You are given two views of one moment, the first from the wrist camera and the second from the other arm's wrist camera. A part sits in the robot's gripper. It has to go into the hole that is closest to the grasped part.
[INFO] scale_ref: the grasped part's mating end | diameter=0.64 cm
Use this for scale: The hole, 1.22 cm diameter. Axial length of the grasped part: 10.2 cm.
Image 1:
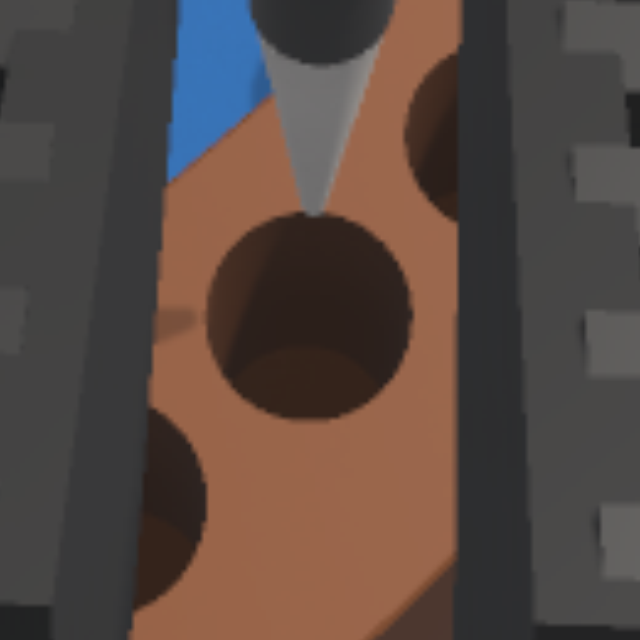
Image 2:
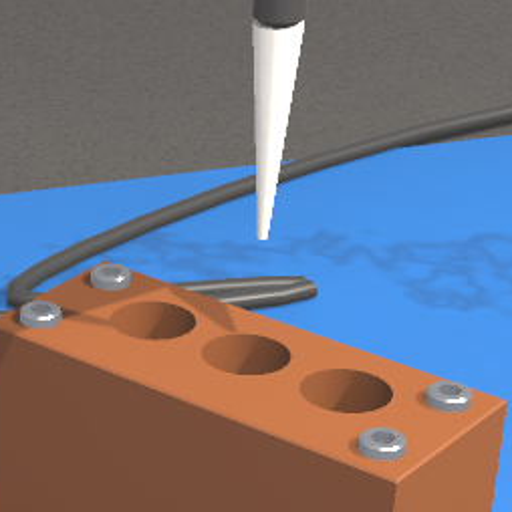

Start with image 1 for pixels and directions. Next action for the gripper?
It's lined up and straight, so guide it straight in.
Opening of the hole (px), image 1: (309, 314)
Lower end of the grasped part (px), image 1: (313, 204)
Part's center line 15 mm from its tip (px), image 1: (317, 110)
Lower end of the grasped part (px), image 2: (262, 237)
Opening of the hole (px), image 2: (246, 354)
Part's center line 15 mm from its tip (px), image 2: (270, 132)
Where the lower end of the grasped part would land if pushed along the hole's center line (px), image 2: (253, 353)
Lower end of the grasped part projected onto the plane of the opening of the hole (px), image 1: (309, 296)
